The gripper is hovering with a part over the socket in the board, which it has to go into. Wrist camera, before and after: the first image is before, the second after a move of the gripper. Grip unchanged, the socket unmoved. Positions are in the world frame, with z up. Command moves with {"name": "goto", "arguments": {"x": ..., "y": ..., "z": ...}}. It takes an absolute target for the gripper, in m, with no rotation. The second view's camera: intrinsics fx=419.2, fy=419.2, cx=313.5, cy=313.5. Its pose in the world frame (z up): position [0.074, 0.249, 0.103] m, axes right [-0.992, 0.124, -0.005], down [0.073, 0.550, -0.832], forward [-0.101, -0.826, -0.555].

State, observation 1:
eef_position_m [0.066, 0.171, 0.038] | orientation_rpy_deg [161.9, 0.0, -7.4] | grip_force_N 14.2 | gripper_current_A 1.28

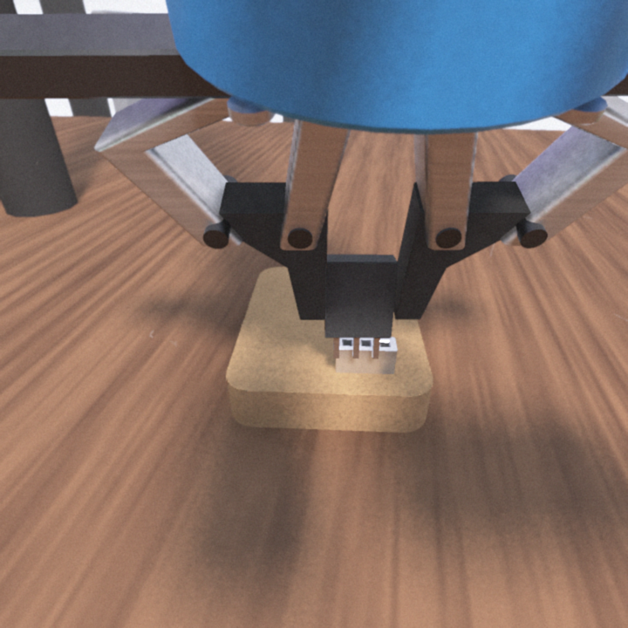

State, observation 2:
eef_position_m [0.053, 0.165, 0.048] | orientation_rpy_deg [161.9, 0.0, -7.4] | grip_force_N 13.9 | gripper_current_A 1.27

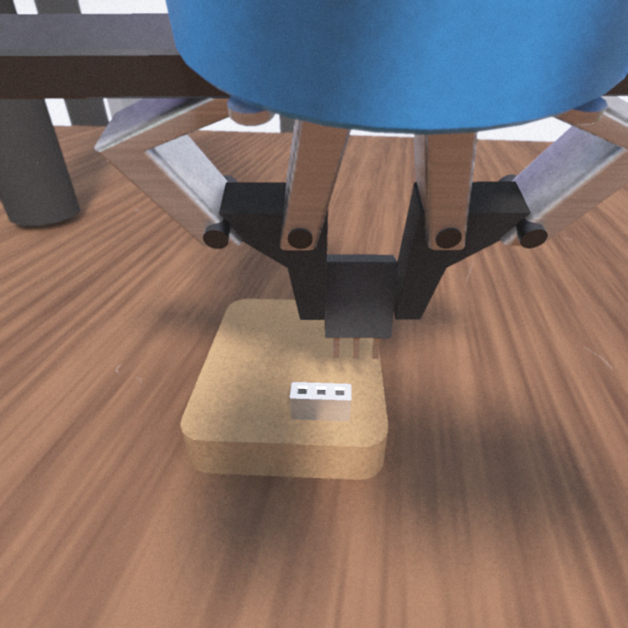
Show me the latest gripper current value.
1.27 A
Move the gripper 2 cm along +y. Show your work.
Now at [0.053, 0.165, 0.048]
Move by [0.000, 0.020, 0.000]
x: 0.053 + 0.000 = 0.053
y: 0.165 + 0.020 = 0.185
z: 0.048 + 0.000 = 0.048
Final answer: {"name": "goto", "arguments": {"x": 0.053, "y": 0.185, "z": 0.048}}
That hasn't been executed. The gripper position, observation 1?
[0.066, 0.171, 0.038]
